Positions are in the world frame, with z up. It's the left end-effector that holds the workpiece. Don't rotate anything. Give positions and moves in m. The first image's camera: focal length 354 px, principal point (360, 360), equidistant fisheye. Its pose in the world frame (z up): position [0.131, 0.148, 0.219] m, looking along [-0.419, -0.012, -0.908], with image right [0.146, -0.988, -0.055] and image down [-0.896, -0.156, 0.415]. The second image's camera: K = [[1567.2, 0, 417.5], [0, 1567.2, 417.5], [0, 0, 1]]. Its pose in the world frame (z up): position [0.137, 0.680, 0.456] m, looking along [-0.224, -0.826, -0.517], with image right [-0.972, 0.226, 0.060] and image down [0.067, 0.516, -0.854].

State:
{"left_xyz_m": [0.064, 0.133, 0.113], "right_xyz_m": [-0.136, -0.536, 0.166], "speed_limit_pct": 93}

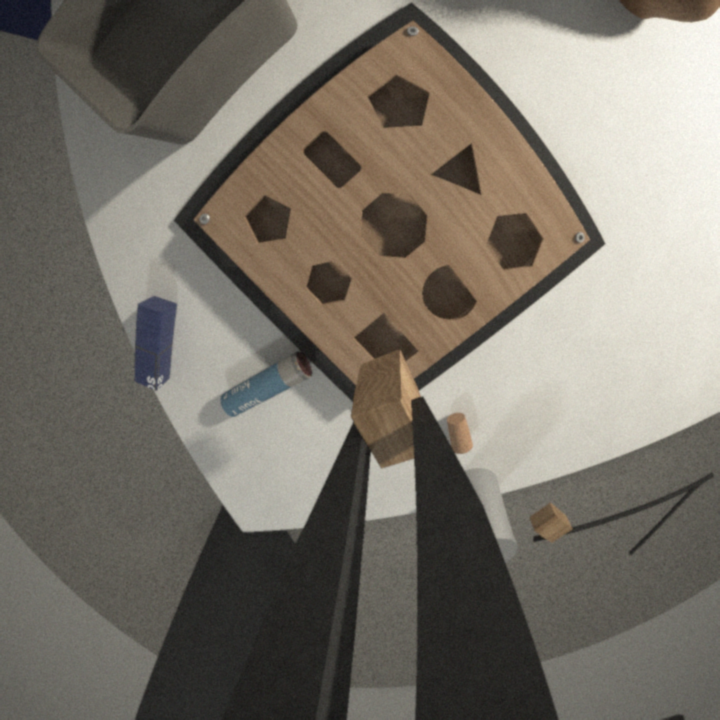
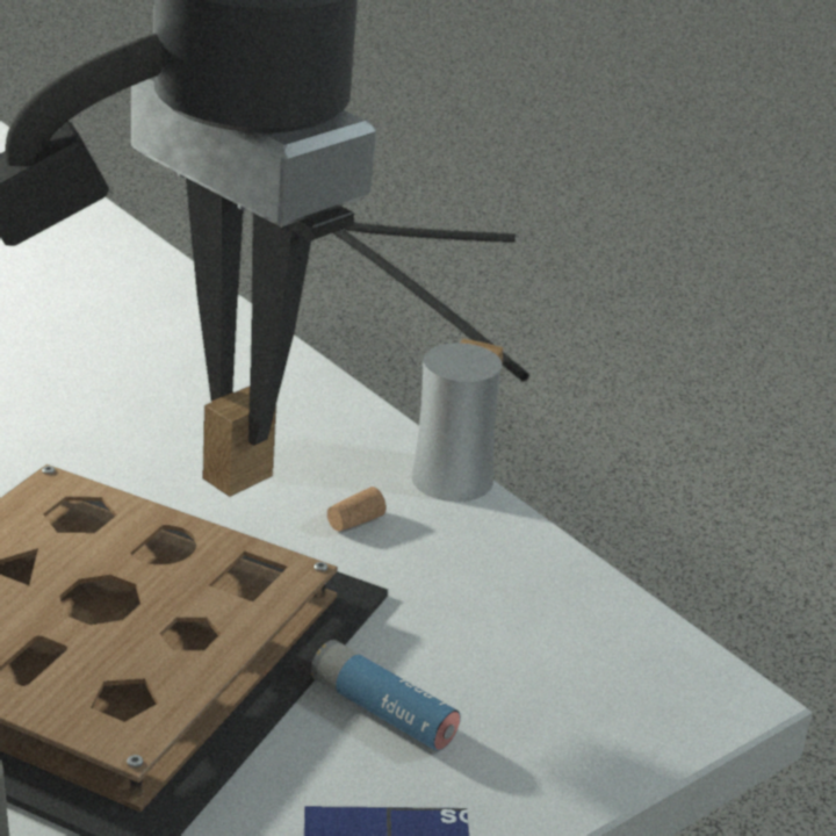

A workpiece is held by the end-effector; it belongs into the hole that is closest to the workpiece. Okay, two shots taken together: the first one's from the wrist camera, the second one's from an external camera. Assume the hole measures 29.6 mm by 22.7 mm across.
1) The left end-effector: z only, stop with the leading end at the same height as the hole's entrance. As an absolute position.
[0.064, 0.133, 0.062]

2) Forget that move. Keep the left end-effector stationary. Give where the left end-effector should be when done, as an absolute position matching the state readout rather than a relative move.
[0.064, 0.133, 0.113]
